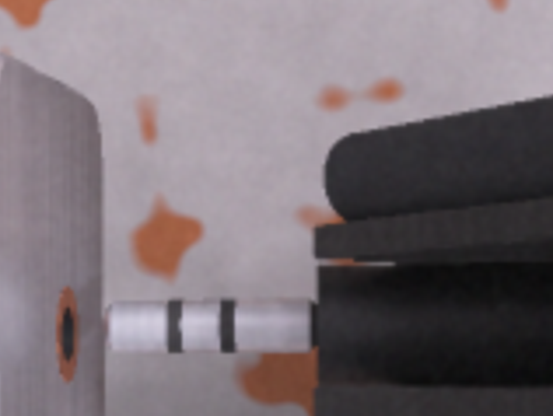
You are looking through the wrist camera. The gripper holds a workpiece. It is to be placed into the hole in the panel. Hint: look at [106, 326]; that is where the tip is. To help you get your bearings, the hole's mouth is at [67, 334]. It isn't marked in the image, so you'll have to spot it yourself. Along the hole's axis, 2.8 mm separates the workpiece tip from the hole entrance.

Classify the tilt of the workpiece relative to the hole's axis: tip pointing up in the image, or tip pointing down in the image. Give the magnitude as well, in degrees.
0°
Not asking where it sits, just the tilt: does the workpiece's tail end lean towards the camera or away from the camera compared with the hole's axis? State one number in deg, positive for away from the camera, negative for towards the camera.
2
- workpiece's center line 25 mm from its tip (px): [491, 324]
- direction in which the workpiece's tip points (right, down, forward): [-0.99, 0.00, 0.17]
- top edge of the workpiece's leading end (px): [106, 308]
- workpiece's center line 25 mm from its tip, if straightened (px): [491, 324]
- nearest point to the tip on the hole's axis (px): [107, 334]
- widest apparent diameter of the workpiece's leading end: 36 px
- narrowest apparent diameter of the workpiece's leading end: 6 px
